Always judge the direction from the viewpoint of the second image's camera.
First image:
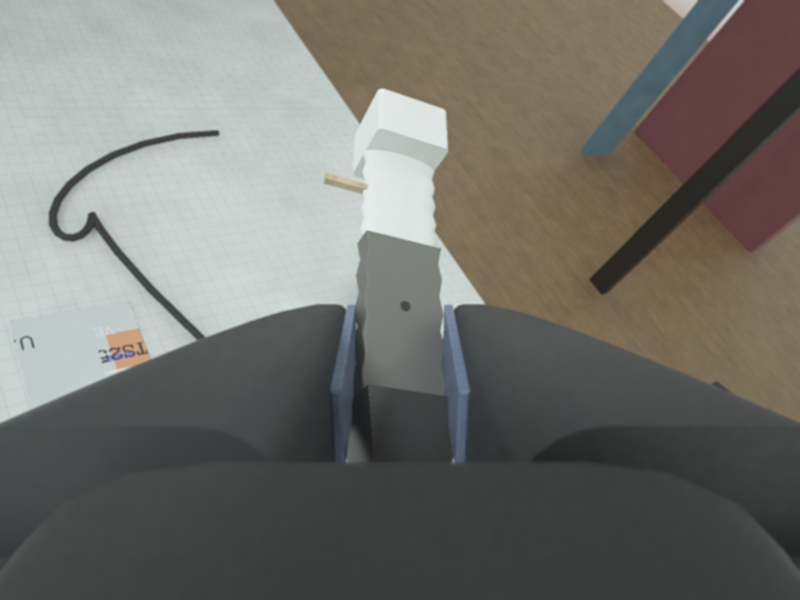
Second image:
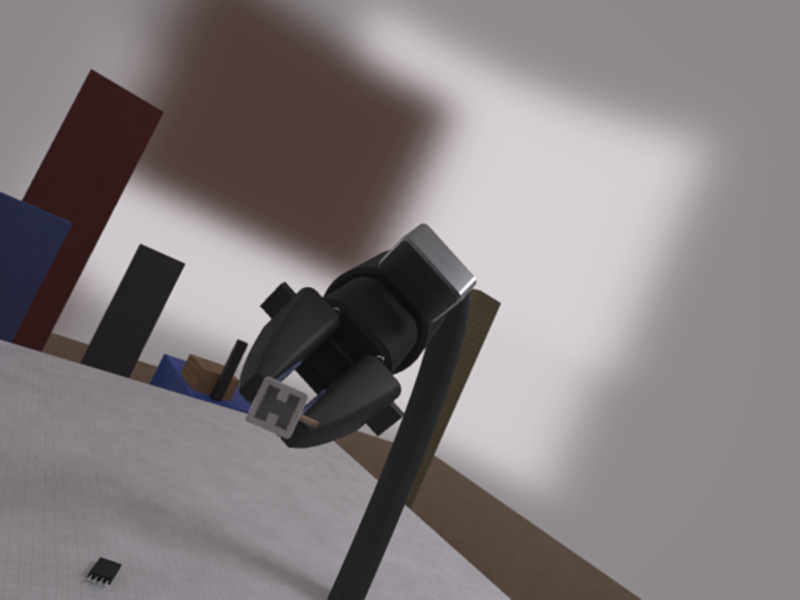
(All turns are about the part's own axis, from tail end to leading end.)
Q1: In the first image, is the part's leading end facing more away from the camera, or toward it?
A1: Away
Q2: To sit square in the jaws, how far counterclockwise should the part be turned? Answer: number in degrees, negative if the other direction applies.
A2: -23.7
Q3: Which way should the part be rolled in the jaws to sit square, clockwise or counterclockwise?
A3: Clockwise
